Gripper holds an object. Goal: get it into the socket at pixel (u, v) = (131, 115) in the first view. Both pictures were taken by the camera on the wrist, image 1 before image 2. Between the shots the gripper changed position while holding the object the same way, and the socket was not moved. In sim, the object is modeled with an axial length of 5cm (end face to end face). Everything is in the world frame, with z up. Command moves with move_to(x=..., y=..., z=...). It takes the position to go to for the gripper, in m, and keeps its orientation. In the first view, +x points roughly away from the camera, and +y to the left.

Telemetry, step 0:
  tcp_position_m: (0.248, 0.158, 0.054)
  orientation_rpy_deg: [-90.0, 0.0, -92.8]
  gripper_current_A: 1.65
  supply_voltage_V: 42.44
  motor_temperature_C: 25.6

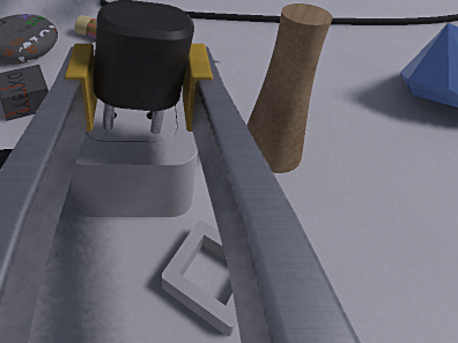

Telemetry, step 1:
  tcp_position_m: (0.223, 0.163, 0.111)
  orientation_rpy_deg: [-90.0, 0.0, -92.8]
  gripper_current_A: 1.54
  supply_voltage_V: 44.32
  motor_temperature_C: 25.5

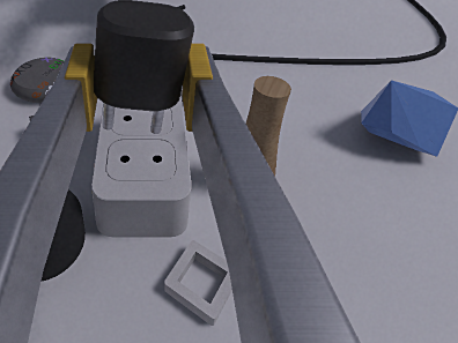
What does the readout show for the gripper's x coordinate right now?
0.223

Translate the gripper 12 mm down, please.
move_to(x=0.223, y=0.163, z=0.099)

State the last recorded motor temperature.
25.5 C
